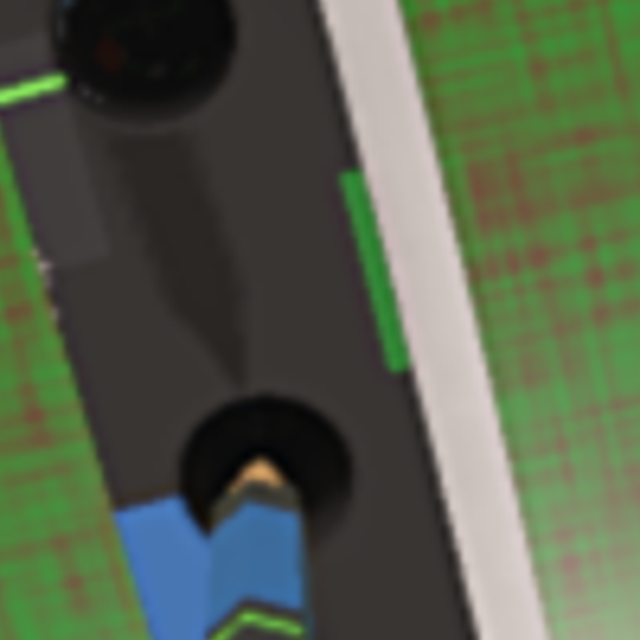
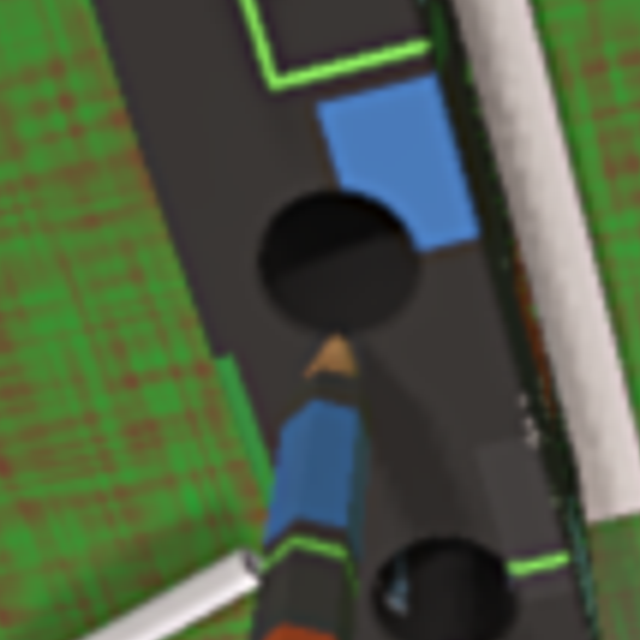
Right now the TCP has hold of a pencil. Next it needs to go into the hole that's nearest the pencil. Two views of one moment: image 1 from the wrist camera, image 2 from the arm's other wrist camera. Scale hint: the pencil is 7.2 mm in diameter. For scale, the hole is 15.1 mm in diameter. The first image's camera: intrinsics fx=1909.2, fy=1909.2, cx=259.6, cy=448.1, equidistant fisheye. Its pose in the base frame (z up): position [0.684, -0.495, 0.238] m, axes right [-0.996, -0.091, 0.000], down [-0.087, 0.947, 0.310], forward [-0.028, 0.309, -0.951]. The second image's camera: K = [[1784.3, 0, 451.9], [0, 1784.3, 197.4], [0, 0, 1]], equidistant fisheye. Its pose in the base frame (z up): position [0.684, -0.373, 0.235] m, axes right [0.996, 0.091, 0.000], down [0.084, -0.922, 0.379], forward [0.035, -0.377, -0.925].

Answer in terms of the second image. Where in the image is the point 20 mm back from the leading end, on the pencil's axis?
[325, 443]
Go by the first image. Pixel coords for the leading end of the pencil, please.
[260, 464]
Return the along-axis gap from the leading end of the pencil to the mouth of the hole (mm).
6.7
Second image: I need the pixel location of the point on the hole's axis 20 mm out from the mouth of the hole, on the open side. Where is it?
[323, 363]
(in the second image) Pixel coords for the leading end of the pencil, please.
[339, 333]
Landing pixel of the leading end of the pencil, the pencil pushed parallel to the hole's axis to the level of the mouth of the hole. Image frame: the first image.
[260, 439]
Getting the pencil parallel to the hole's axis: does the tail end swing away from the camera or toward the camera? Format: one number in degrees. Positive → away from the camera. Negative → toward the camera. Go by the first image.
0
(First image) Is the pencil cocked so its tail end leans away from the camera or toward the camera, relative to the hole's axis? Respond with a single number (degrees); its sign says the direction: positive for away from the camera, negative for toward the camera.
0
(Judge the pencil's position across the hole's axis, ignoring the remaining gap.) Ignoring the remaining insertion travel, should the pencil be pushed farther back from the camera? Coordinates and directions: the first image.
Yes.
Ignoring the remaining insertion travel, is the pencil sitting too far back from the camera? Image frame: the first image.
No.
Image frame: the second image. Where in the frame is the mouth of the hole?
[337, 264]
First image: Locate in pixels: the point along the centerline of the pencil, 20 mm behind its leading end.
[260, 552]
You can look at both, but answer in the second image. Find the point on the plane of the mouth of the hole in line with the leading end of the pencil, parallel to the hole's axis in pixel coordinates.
[343, 301]
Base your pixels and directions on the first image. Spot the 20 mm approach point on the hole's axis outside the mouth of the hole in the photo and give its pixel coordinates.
[266, 567]
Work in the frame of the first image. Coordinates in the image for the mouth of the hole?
[265, 481]
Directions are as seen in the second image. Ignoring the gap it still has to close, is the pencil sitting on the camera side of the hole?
No
